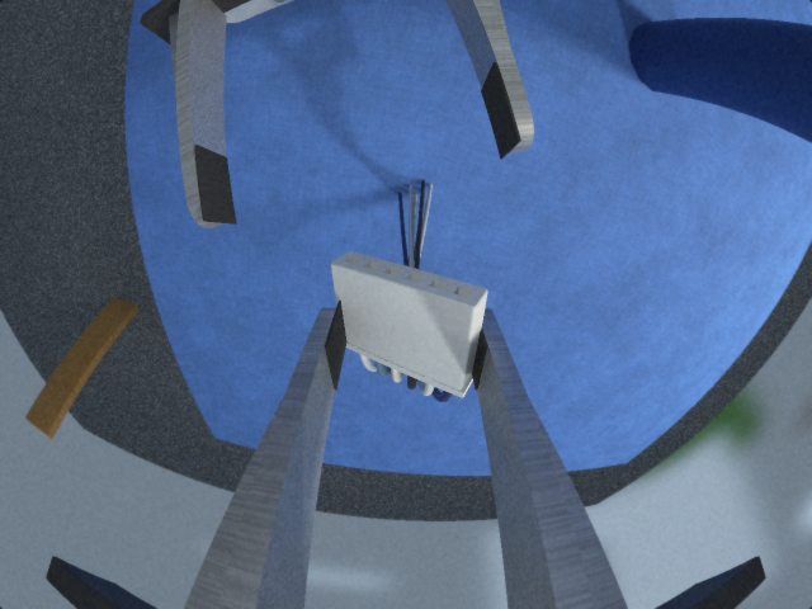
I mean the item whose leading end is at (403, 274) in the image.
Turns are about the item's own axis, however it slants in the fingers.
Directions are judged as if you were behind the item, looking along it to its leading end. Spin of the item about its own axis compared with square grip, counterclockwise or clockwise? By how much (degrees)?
counterclockwise, 30.8°

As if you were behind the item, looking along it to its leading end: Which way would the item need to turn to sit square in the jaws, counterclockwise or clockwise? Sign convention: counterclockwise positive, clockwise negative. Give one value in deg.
-30.8
